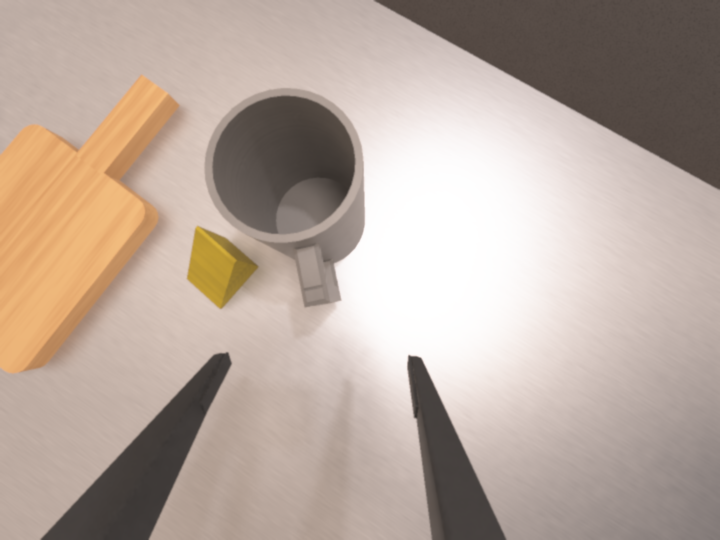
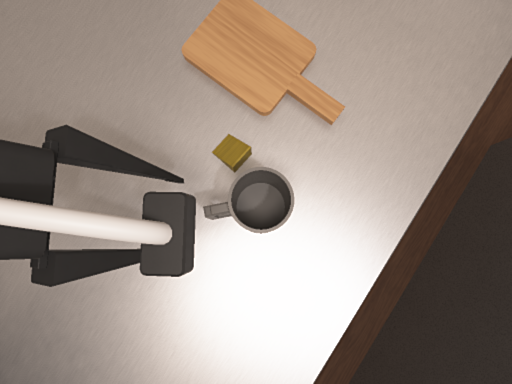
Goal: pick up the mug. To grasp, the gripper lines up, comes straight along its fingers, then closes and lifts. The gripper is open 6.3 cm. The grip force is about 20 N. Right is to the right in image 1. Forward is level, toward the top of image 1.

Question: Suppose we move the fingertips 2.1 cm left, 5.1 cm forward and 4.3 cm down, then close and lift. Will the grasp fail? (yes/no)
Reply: no
